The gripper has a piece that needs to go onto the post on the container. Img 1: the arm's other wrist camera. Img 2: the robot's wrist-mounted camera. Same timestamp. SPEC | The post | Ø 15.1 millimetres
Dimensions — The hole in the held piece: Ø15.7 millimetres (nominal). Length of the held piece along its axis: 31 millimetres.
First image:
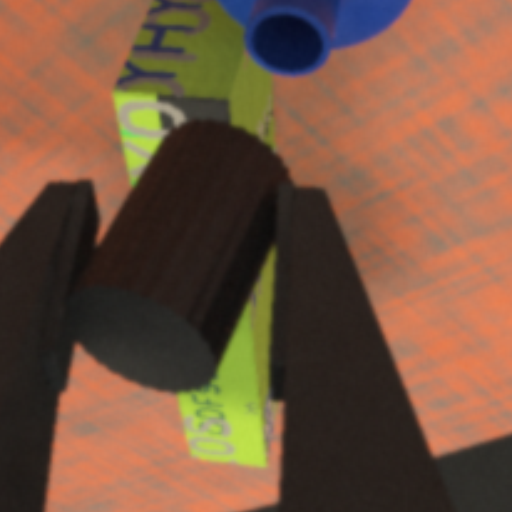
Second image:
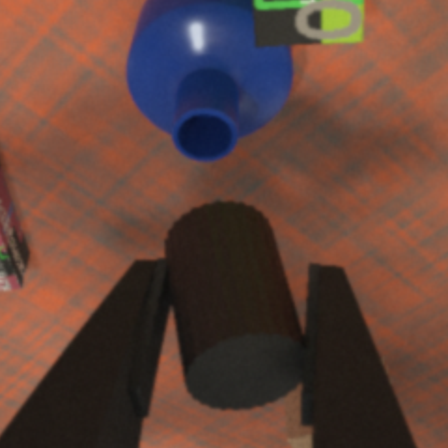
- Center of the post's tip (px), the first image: [287, 43]
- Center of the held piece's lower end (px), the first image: [225, 175]
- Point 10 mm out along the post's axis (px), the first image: [277, 80]
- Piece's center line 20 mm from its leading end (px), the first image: [172, 276]
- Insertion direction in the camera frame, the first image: [0.13, -0.74, 0.66]
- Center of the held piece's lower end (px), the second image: [218, 242]
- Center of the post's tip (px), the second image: [204, 136]
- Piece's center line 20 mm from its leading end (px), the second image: [236, 321]
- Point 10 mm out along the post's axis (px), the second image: [203, 164]
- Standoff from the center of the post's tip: 33.5 mm
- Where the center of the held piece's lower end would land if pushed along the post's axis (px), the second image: [222, 138]
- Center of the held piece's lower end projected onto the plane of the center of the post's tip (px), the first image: [264, 37]
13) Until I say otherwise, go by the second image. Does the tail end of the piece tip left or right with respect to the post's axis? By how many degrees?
9° right
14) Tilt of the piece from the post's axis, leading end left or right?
Left
